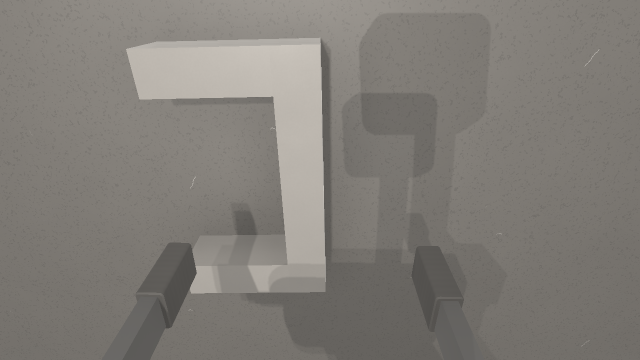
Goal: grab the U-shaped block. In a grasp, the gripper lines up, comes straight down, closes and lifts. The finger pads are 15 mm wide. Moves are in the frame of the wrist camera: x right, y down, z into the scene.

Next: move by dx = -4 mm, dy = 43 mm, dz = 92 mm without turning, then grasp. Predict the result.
The fingers miss it, and close on air.
